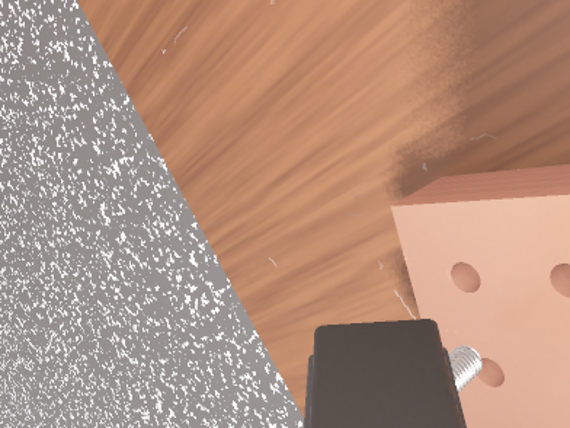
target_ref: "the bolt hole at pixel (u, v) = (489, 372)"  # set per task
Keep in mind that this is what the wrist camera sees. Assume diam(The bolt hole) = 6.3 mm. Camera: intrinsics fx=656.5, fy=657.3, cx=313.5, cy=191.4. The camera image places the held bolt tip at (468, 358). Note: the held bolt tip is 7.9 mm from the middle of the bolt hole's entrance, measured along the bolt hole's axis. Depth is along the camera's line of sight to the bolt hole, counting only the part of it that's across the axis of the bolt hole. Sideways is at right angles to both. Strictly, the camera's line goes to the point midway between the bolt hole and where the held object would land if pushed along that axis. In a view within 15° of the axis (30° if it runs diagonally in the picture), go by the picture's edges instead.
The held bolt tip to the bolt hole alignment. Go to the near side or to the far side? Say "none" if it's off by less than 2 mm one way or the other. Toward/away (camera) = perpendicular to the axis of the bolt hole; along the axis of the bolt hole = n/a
far side

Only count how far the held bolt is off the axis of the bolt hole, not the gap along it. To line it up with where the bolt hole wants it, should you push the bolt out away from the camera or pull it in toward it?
Push out
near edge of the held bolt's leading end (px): (476, 350)
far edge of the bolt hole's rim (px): (481, 380)
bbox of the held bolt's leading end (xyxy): [454, 344, 483, 373]
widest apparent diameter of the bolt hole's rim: 35 px
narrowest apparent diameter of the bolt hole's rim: 23 px
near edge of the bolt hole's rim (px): (497, 364)
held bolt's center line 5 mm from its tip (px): (454, 372)
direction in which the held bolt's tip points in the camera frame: [0.66, -0.29, 0.69]
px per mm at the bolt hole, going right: 5.5
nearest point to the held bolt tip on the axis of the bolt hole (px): (469, 394)
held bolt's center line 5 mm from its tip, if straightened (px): (454, 372)
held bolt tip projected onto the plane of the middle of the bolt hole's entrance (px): (489, 338)
